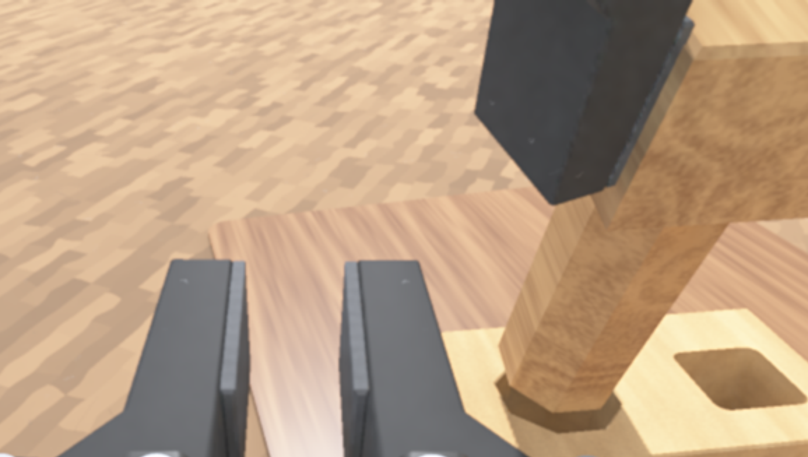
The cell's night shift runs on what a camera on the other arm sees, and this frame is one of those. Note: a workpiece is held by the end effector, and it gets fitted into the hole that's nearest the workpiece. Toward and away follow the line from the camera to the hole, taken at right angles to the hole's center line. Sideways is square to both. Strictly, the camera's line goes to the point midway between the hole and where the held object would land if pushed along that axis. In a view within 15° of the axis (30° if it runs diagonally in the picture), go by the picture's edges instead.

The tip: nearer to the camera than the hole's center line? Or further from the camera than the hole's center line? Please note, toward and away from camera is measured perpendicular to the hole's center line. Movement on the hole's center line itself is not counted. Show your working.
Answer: Tip at (557, 364), hole at (557, 392)
Gap along the axis ≈ 5.8 mm
Pushed straight in, it lands at (552, 384)
Its miss has a component of 6.6 px further from the camera
Scale that way ≈ 2.67 px/mm
Offset = 6.6 / 2.67 = 2.5 mm
=> Further
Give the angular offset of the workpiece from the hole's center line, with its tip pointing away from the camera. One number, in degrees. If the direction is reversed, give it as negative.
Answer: 18
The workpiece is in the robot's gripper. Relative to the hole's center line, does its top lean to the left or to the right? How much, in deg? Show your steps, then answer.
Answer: Tip at (557, 364)
50 mm back along its center line: (646, 201)
If it were straight, that would be at (604, 145)
The difference has a component of 51.2 px to the right
At about 6.13 px/mm, that's 51.2 / 6.13 = 8.4 mm
Its top leans asin(8.4 / 50) = 10° that way, so its tip points to the left
=> 10° right
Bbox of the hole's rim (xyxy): [497, 357, 620, 431]
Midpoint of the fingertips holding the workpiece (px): (702, 101)
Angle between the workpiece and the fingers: 0°
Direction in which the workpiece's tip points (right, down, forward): [-0.02, 0.58, 0.81]
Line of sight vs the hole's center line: 53°
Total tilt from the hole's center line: 21°
